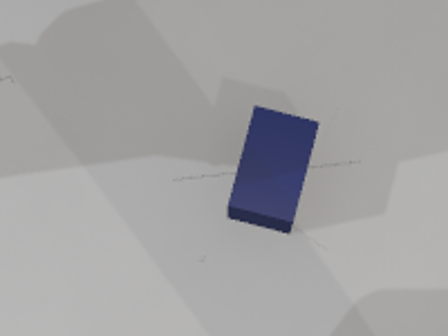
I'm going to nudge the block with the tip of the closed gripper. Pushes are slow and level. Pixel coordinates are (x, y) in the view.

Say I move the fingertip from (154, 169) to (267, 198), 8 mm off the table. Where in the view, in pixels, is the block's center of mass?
(272, 170)

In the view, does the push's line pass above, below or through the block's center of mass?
Below it

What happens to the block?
It slides, and turns counterclockwise by about 35° (seen from above).
